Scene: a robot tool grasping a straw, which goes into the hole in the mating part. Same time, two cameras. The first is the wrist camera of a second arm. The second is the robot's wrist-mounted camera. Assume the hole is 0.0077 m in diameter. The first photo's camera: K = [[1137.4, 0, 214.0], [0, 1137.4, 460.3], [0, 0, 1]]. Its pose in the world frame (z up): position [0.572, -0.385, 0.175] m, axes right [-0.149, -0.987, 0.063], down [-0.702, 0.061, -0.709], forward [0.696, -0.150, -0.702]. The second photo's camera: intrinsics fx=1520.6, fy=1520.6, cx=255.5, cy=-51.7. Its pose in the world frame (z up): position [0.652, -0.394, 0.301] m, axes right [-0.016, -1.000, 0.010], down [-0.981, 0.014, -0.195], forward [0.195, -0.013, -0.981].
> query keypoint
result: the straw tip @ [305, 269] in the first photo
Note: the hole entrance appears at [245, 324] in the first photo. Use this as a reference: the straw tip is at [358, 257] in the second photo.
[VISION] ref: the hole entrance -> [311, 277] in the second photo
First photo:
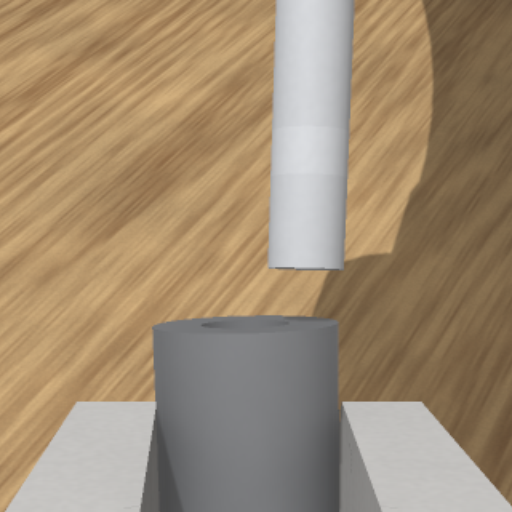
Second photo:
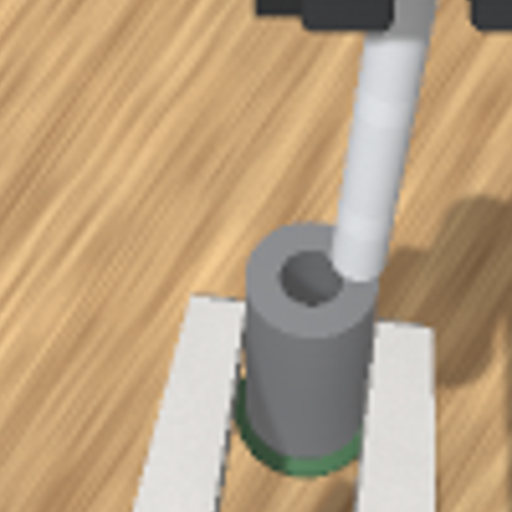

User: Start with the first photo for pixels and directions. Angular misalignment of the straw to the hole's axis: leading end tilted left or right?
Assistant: Left
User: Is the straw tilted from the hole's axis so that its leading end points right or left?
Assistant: Left
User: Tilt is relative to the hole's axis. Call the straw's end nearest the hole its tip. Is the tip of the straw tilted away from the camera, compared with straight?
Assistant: No
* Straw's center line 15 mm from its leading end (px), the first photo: [312, 89]
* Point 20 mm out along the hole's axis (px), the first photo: [239, 82]
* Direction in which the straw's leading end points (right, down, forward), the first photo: [-0.03, 0.99, 0.14]
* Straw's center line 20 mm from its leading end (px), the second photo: [378, 146]
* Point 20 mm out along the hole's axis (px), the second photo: [316, 180]
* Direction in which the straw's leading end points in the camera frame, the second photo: [-0.06, 0.74, 0.67]
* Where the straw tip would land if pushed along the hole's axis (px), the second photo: [356, 278]
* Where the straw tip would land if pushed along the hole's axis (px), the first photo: [306, 321]
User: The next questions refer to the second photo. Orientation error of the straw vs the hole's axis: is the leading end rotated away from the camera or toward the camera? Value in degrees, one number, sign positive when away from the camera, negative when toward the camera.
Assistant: -4
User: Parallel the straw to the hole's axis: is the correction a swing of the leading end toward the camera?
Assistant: No
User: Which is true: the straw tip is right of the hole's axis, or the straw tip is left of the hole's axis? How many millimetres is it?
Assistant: 5.4 mm right
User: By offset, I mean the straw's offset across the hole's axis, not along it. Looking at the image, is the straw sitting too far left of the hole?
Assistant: No
